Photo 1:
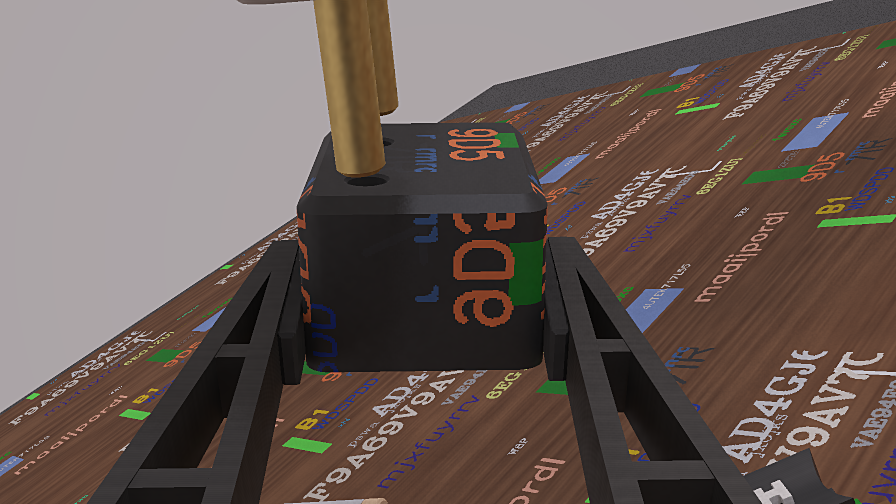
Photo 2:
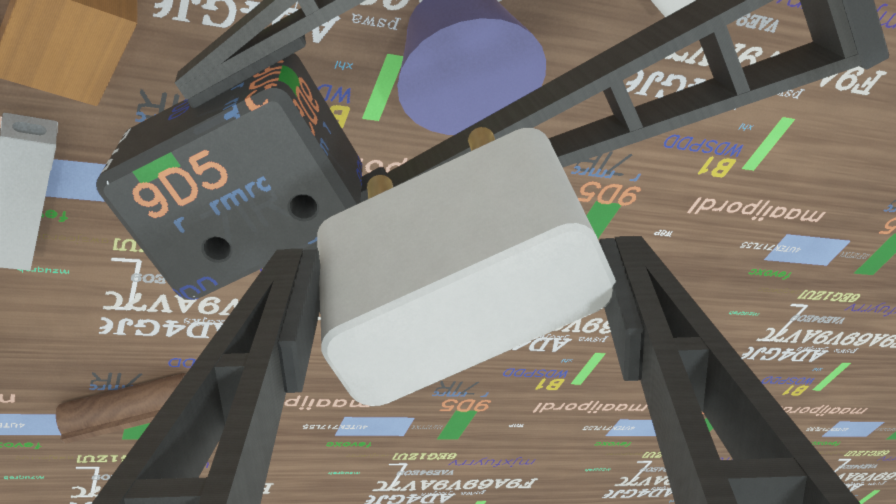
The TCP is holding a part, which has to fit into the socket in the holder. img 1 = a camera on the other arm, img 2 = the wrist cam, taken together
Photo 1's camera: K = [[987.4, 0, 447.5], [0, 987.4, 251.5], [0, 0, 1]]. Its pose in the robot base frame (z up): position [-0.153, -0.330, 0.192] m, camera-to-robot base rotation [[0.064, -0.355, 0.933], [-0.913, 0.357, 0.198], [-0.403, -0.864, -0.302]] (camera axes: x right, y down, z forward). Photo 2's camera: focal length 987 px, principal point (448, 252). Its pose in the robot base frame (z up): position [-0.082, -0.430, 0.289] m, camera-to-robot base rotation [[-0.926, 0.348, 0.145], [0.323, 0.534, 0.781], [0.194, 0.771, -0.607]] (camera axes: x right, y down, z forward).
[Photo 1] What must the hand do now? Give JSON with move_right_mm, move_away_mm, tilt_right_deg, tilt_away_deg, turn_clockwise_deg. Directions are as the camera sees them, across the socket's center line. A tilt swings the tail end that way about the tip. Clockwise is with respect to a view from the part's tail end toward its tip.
{"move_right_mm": -0.1, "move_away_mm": 36.9, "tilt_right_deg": 5, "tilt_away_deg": 3, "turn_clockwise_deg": -2}
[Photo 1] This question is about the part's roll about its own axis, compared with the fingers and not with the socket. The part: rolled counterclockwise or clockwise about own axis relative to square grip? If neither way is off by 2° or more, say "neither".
counterclockwise
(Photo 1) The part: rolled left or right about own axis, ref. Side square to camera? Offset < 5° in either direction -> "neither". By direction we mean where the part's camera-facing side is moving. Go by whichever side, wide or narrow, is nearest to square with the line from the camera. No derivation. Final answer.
left
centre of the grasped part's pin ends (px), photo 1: (370, 138)
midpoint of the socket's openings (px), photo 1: (371, 159)
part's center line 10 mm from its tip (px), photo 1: (358, 36)
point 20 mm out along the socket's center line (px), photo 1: (365, 10)
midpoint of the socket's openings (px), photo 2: (259, 228)
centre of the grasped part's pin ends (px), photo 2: (429, 161)
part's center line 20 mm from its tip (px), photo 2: (444, 221)
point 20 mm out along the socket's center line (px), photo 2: (246, 284)
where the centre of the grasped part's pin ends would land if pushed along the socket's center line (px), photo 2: (427, 133)
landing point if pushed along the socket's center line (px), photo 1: (374, 256)
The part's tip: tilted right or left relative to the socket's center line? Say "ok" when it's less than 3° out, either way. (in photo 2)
left
